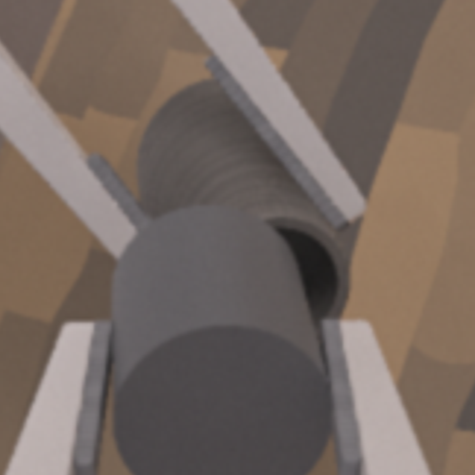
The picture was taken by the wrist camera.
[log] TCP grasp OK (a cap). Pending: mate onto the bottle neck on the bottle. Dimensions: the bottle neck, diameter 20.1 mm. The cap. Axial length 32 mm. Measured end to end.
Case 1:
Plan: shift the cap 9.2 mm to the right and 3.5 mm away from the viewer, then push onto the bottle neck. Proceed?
Not yet. Swing the cap's back end 4° to the right and 7° toward the viewer, pivoting on its leading end. Then make that move, and slide it straight on.
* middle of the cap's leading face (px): (206, 289)
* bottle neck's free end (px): (277, 286)
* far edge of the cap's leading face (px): (234, 365)
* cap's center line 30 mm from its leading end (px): (222, 413)
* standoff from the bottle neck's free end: 1.9 mm
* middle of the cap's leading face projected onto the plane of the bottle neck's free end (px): (204, 284)
